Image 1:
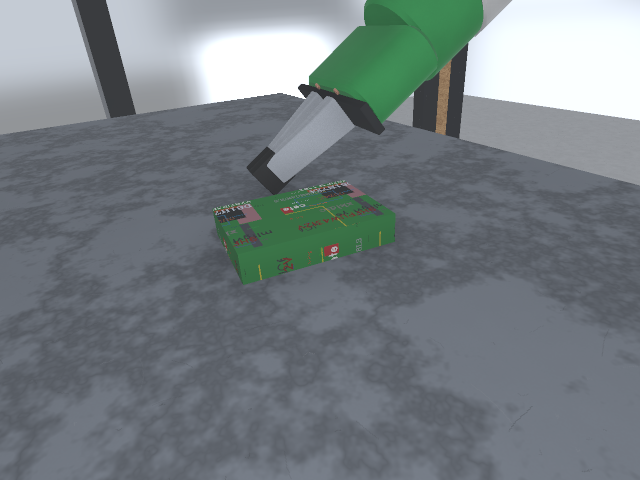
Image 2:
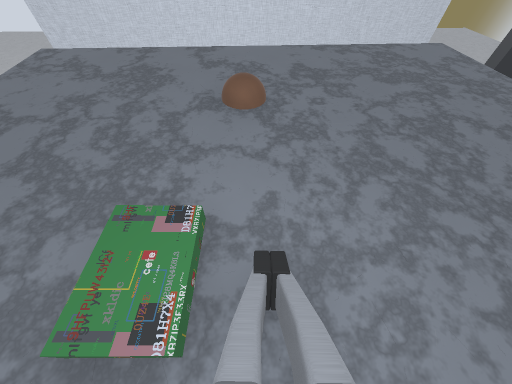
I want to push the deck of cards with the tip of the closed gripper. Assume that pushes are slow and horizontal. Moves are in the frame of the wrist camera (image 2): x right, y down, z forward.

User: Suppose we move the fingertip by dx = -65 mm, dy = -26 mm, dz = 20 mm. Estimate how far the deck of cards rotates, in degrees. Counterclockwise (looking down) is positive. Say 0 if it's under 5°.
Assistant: 14
